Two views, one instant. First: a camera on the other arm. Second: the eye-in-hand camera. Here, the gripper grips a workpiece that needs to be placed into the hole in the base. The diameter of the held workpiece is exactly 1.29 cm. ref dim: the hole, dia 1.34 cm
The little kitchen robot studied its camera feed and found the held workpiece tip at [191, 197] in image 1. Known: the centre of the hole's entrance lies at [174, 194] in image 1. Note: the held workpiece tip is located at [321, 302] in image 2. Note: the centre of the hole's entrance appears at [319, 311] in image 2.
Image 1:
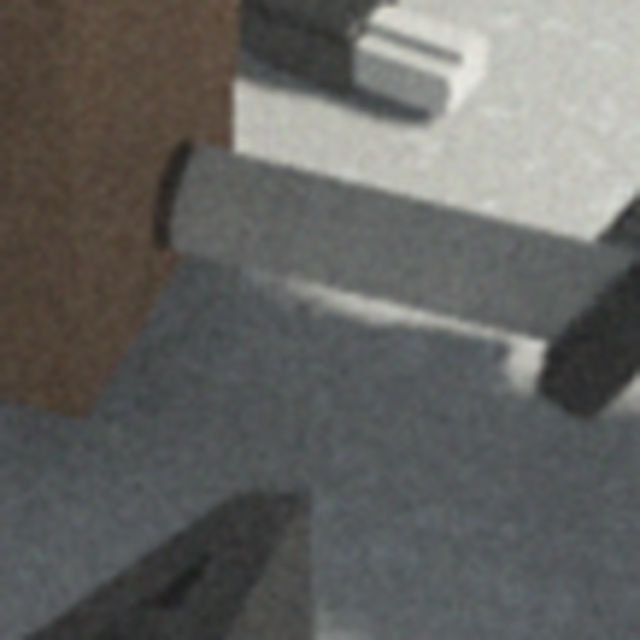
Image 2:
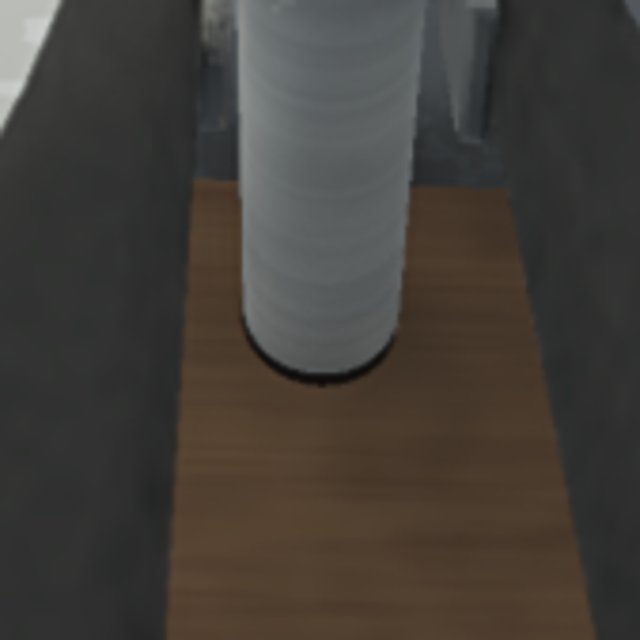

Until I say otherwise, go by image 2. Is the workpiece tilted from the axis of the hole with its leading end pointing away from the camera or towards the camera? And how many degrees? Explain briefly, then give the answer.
If it were straight, the workpiece would be seen about 27° from end-on
It's seen about 29° from end-on
Its tail end leans 29 - 27 = 2° away from the camera, so its leading end points towards the camera
Final answer: Towards, 2°
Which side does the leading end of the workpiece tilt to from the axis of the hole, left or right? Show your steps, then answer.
Leading end at [321, 302]
30 mm back along its center line: [327, 94]
If it were straight, that would be at [346, 109]
The difference has a component of 19.9 px left
At about 13.88 px/mm, that's 19.9 / 13.88 = 1.4 mm
Its tail end leans asin(1.4 / 30) = 3° that way, so its leading end points right
Final answer: Right
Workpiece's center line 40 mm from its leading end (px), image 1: [524, 280]
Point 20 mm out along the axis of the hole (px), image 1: [338, 235]
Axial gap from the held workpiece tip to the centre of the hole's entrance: 2.2 mm
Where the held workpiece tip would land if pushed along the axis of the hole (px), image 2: [319, 314]
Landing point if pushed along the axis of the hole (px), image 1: [174, 192]
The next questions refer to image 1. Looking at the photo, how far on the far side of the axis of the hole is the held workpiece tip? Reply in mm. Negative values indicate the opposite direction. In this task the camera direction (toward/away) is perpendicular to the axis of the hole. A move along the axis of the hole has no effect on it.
-0.1
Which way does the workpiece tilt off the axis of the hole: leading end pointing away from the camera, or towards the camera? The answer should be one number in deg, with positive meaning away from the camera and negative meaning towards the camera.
-3
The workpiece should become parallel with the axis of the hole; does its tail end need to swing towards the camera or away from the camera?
Towards
